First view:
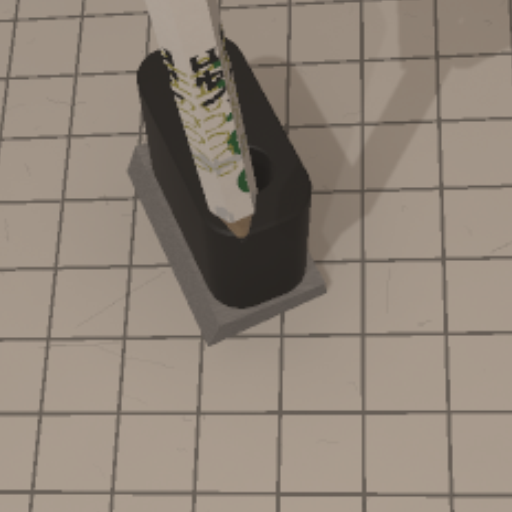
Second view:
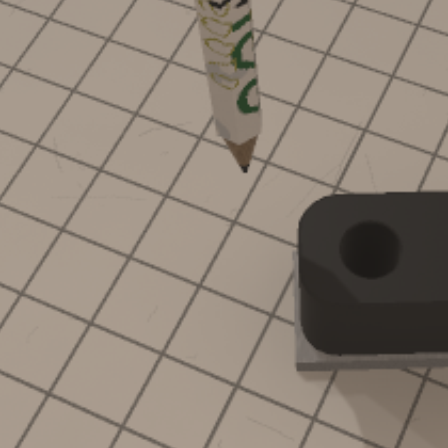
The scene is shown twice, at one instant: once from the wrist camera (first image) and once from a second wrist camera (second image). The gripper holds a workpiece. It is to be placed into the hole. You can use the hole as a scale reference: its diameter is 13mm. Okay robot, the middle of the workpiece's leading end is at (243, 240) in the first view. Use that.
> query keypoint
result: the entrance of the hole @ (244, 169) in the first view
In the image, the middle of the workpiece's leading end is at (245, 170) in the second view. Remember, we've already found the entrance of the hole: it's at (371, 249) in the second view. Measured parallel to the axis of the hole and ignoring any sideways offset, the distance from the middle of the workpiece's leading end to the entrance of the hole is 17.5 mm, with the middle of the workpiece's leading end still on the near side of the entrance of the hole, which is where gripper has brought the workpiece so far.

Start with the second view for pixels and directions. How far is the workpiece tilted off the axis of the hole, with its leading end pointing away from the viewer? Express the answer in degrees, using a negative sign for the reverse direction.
-6
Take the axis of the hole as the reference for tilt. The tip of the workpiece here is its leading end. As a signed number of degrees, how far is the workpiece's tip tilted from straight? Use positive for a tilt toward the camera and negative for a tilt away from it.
+6°
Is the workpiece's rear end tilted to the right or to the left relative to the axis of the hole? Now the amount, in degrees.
1° left
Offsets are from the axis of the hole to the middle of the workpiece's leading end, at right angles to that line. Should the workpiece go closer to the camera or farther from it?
Closer
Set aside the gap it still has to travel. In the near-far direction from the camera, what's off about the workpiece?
It's too far from the camera.
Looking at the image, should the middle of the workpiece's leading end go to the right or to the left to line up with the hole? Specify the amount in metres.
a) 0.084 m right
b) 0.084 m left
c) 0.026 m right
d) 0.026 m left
c
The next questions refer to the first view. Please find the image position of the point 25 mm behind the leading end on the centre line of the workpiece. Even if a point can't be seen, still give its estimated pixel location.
(227, 178)
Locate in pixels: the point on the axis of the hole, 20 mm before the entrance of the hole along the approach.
(242, 116)
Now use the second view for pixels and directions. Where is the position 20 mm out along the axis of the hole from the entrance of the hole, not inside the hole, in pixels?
(376, 212)
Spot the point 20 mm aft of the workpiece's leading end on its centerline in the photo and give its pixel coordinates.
(237, 113)
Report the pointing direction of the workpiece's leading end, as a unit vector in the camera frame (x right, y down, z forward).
[0.04, 0.48, 0.88]
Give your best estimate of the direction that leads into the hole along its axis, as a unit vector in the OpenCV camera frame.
[0.03, 0.38, 0.92]
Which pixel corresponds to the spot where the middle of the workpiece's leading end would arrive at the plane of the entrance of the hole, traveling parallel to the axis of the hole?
(250, 205)
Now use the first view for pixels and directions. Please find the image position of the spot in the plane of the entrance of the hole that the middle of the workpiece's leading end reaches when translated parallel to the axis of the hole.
(245, 280)
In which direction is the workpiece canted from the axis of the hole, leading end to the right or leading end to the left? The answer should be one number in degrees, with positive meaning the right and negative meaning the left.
6
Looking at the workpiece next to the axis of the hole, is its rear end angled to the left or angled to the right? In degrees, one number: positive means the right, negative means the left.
-6
